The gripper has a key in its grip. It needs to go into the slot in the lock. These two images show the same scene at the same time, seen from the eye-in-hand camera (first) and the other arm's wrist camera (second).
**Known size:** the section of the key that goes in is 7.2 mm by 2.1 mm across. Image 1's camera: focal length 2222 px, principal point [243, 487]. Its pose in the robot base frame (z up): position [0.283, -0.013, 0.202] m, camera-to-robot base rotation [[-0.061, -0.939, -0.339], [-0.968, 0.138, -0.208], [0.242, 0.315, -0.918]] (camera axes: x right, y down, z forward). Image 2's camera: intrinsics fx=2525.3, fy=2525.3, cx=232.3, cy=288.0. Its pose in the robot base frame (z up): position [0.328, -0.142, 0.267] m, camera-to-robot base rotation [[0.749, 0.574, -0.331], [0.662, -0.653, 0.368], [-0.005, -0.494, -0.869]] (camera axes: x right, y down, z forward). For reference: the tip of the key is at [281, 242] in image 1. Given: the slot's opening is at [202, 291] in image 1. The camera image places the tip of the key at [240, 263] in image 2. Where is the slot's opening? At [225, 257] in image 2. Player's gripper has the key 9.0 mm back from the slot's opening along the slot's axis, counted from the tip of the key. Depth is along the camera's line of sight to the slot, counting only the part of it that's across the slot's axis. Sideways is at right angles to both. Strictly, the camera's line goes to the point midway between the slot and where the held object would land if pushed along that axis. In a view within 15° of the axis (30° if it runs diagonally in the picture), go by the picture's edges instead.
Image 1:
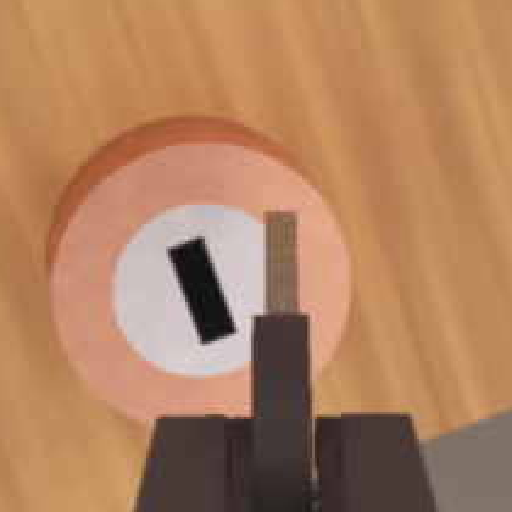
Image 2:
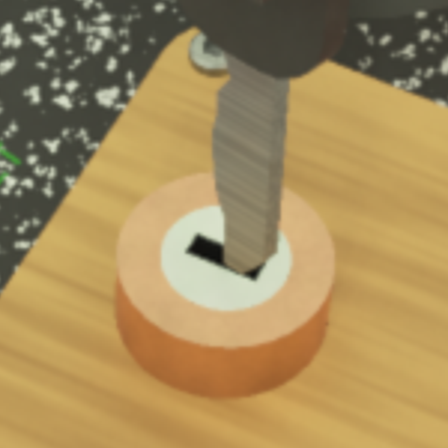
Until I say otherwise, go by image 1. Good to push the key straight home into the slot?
No. Swing the key's tail end 10.4° right and 4.5° toward the camera, pivoting on its tip. Turn it 16.7° counterclockwise, as seen from its tail end. Shift the key 0.0066 m left and 0.0036 m away from the camera. Then guide it straight in.
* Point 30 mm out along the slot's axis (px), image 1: [255, 428]
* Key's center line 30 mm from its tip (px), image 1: [284, 450]
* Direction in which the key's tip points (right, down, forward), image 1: [0.01, -0.49, 0.87]
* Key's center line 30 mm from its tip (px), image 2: [254, 12]
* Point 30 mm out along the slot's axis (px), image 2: [241, 61]
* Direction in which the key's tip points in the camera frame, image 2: [-0.04, 0.74, 0.68]
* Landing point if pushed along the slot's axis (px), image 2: [235, 317]
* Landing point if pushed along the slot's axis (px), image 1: [264, 210]
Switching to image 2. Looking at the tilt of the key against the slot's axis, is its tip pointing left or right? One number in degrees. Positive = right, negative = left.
1.3
